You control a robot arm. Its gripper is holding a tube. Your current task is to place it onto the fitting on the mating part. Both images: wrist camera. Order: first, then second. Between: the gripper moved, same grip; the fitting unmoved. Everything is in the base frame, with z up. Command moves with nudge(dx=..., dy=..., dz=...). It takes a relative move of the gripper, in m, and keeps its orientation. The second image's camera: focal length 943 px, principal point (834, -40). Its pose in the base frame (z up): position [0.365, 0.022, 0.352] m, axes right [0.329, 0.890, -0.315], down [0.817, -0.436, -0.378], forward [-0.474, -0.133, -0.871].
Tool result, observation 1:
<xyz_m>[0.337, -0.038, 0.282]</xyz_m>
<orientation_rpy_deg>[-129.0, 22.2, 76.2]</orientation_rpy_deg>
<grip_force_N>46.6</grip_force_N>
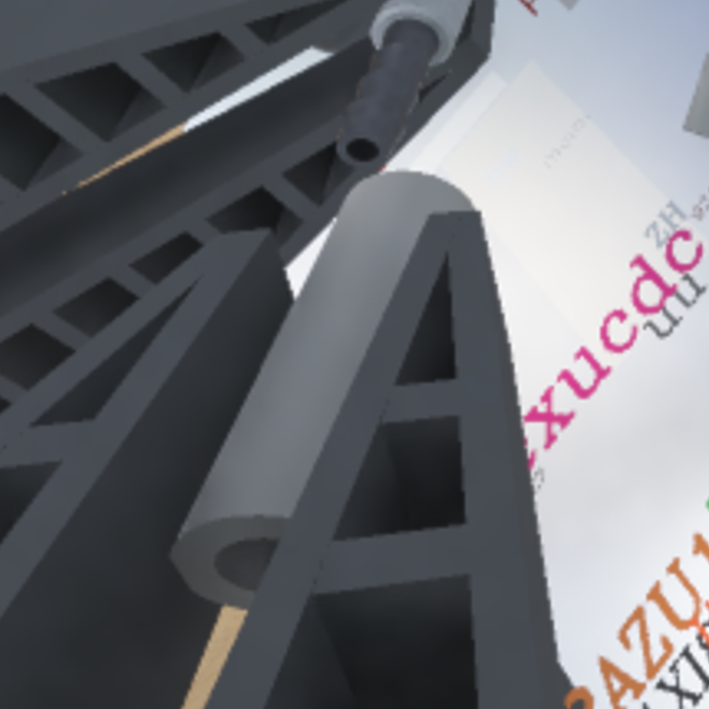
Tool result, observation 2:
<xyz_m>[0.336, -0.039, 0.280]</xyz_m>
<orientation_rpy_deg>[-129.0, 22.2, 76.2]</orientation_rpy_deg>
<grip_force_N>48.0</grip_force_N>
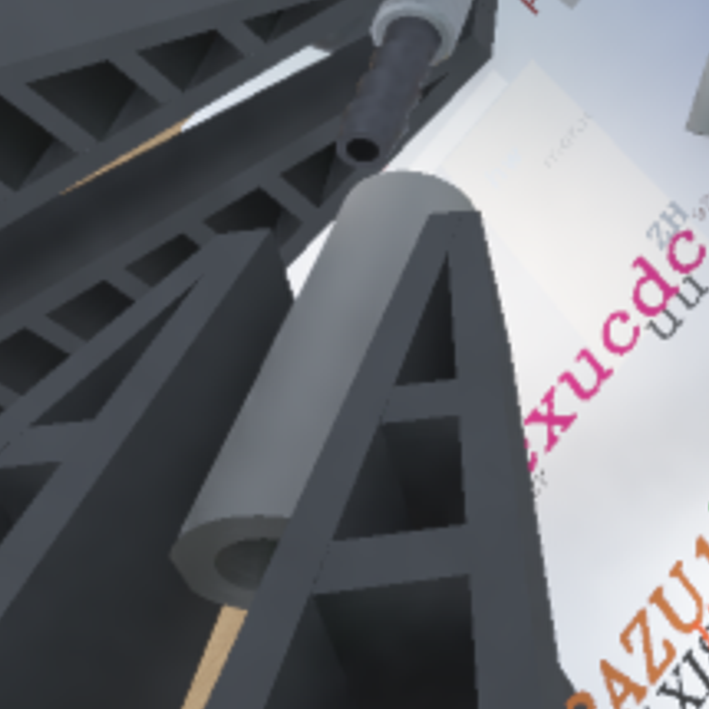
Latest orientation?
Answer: [-129.0, 22.2, 76.2]
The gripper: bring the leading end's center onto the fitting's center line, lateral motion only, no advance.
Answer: nudge(dx=-0.002, dy=-0.006, dz=0.004)
